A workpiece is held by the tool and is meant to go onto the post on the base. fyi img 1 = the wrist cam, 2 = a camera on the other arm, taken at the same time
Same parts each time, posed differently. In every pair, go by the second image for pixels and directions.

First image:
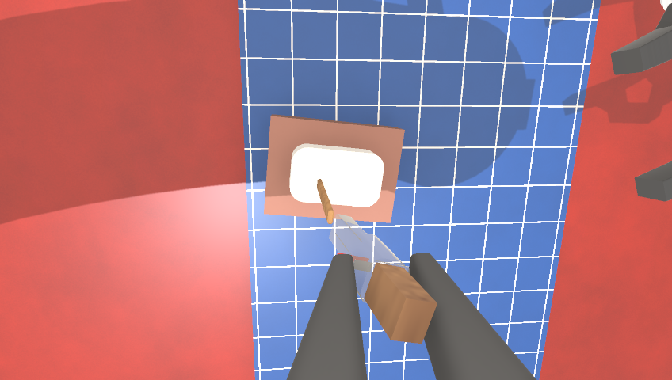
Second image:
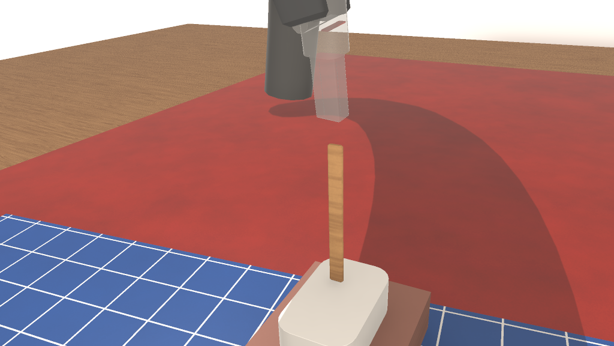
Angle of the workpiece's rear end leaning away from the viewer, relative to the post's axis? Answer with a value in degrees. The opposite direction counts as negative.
-8
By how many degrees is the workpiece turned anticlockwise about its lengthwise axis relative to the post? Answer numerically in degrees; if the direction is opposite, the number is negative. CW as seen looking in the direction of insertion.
-11
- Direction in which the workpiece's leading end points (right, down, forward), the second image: [0.12, 0.84, 0.53]
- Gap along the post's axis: 11.7 mm

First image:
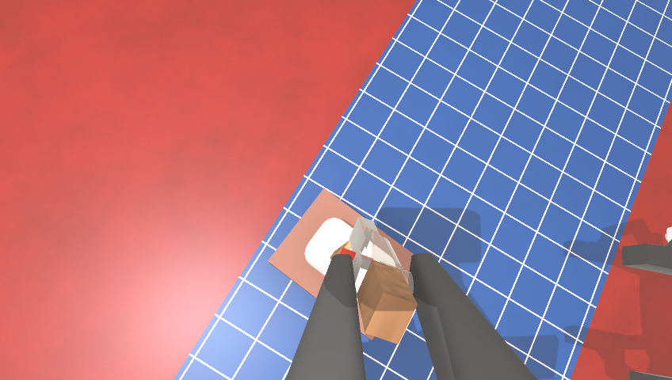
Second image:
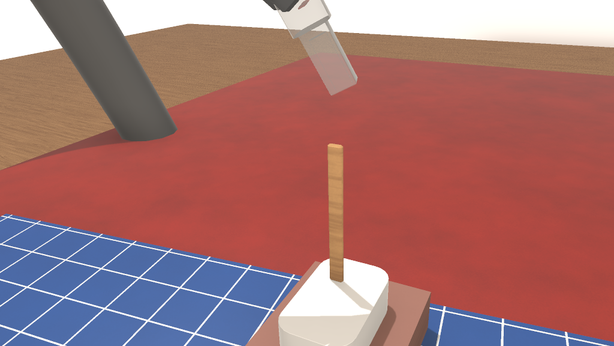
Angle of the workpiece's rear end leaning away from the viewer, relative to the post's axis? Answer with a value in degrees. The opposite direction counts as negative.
-2
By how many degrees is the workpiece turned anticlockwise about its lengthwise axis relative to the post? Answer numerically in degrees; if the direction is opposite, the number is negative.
16
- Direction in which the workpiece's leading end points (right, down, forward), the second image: [0.49, 0.79, 0.37]
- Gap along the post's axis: 21.8 mm

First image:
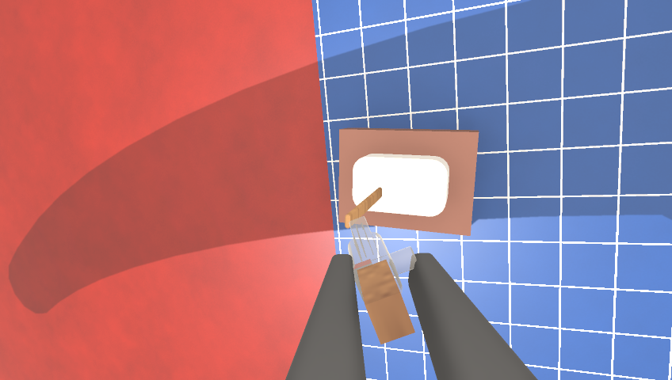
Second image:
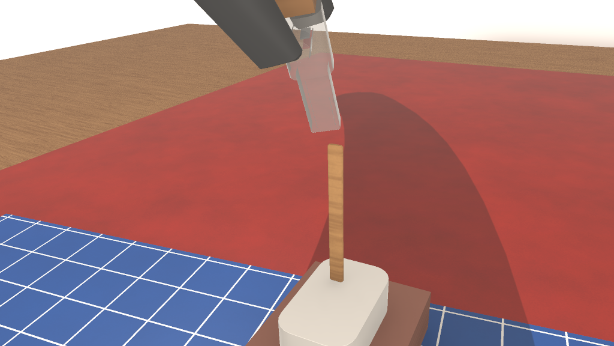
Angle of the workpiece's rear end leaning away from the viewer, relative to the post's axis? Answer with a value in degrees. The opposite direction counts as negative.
-20
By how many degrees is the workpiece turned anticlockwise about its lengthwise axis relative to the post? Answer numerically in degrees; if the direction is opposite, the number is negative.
21
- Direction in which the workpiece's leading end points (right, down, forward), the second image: [0.22, 0.70, 0.68]
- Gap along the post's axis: 10.4 mm

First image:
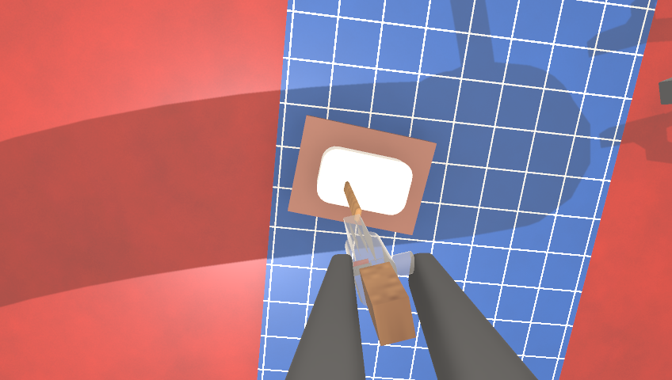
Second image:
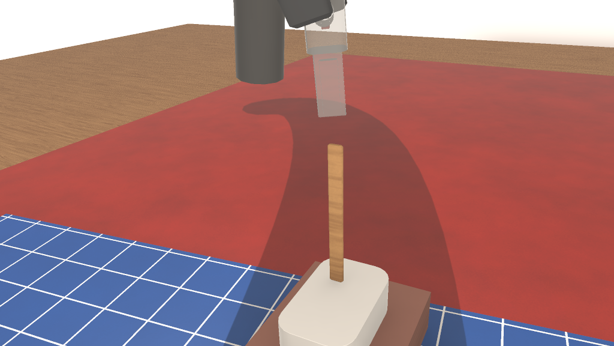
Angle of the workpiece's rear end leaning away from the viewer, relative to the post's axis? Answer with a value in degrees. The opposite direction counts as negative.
-3
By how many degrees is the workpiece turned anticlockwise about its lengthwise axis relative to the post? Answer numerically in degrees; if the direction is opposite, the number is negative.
24
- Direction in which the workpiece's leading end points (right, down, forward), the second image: [0.10, 0.89, 0.45]
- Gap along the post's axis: 11.0 mm
